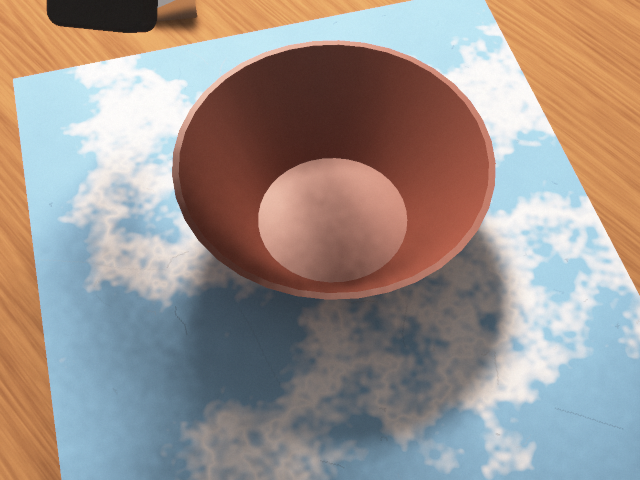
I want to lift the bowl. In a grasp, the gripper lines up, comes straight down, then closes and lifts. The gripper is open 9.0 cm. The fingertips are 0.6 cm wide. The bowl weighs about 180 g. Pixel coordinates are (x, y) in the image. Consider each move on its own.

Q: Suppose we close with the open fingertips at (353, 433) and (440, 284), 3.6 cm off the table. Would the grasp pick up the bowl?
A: No

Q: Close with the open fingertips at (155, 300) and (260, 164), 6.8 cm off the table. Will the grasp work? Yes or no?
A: No
